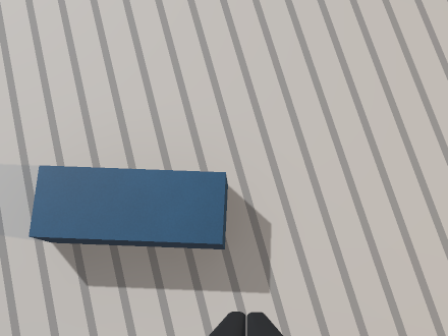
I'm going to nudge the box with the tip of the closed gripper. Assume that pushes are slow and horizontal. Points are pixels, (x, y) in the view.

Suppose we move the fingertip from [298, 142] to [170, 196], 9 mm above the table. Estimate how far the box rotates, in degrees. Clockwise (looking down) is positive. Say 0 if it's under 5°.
14
